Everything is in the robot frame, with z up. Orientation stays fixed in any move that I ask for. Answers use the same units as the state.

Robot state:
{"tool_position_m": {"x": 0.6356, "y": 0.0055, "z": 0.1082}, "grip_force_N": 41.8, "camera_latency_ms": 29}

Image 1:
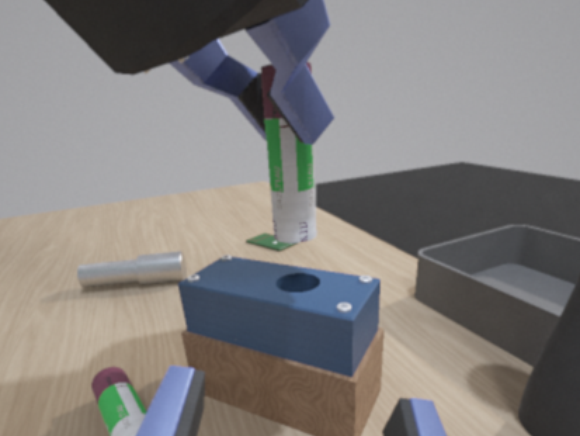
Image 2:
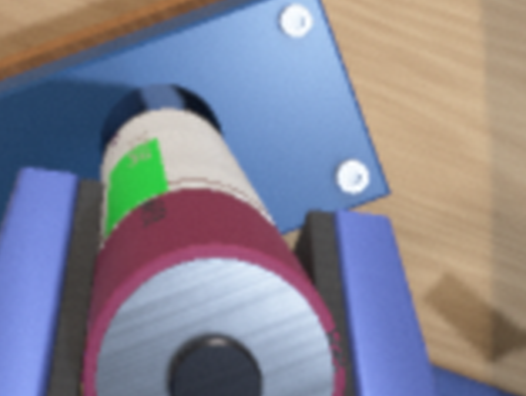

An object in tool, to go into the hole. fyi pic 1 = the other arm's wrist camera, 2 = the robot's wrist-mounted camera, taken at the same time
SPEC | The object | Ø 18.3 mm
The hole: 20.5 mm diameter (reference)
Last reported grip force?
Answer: 41.8 N

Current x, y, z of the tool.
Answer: {"x": 0.6356, "y": 0.0055, "z": 0.1082}
